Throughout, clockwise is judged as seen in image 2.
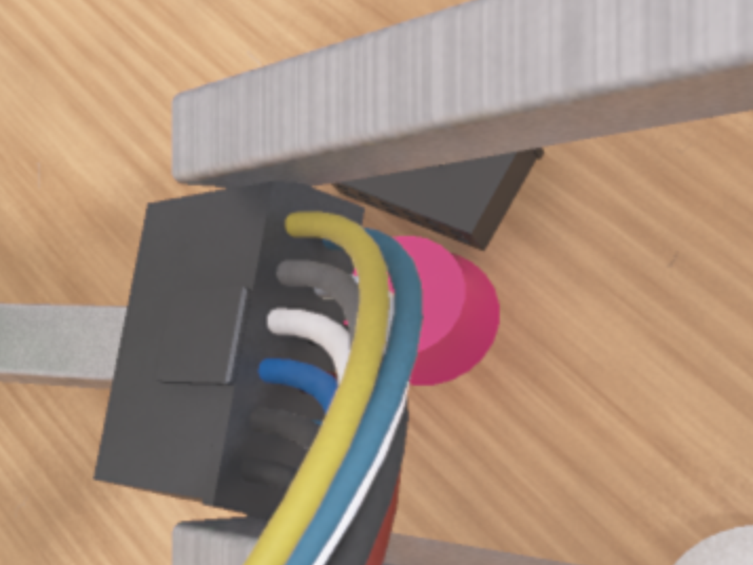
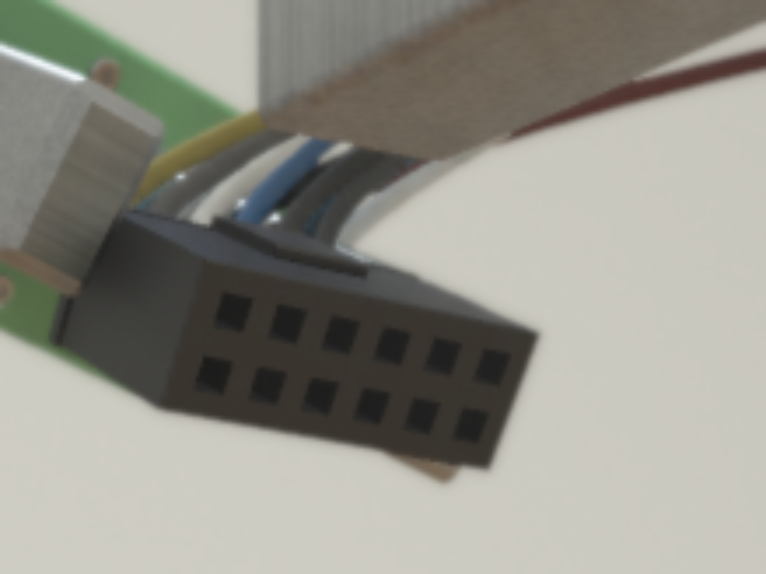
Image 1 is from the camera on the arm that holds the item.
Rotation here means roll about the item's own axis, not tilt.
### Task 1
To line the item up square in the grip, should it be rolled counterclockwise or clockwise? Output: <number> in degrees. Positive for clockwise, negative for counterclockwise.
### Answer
13
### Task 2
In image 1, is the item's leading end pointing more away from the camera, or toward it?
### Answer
Away
